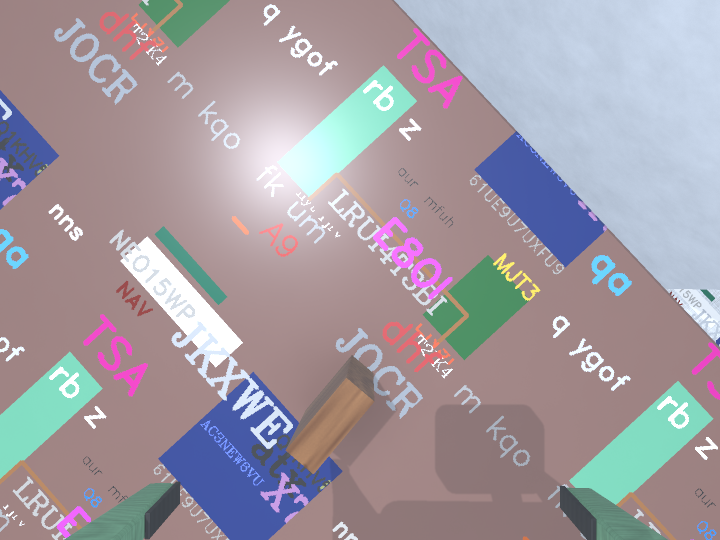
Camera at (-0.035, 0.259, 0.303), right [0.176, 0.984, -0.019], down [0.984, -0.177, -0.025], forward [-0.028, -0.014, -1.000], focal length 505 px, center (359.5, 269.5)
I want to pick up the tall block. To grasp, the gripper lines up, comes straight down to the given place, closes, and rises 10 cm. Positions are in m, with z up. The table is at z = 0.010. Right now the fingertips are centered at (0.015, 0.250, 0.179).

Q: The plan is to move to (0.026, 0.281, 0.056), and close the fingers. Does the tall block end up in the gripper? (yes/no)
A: no

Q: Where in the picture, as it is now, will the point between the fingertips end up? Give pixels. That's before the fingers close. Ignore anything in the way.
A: (436, 400)

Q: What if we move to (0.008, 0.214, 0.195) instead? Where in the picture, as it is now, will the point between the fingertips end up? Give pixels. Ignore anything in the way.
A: (194, 521)

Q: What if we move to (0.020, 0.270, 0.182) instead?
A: (455, 508)

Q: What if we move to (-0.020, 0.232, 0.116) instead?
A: (304, 337)

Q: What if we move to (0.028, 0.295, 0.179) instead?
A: (563, 514)

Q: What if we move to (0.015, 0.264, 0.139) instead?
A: (412, 434)

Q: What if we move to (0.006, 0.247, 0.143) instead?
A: (354, 418)
